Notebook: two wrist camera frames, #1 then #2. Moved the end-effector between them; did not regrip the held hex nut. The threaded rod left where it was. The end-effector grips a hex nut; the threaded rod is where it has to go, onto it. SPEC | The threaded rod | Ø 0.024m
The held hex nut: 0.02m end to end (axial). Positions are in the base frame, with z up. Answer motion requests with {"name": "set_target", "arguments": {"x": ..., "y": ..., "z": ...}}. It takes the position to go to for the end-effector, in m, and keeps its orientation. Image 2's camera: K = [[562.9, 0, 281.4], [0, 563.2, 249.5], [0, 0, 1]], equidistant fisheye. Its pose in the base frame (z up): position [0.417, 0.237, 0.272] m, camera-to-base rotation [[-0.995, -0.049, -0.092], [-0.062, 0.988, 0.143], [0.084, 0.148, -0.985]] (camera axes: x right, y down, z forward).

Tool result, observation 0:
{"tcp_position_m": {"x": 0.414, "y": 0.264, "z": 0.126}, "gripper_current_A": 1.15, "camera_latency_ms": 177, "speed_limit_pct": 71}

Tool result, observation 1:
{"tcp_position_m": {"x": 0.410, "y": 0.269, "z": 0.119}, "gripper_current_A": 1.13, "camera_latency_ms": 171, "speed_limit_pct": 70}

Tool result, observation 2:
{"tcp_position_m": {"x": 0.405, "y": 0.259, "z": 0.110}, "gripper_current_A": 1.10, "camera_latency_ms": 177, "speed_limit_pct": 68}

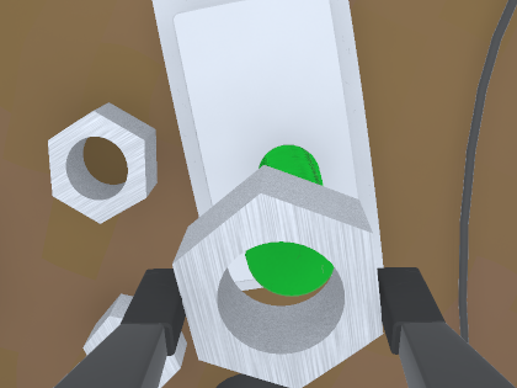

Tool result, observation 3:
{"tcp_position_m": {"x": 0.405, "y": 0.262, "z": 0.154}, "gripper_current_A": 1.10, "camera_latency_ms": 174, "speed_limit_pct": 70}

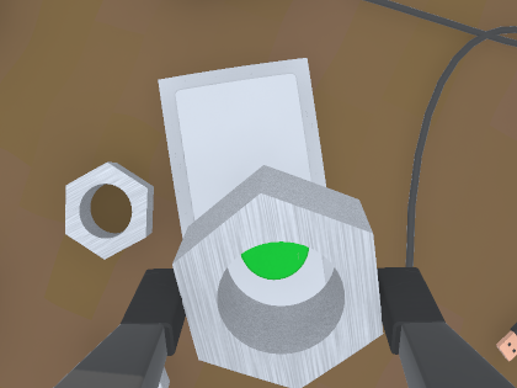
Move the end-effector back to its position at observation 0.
{"name": "set_target", "arguments": {"x": 0.414, "y": 0.264, "z": 0.126}}

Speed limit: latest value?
70%
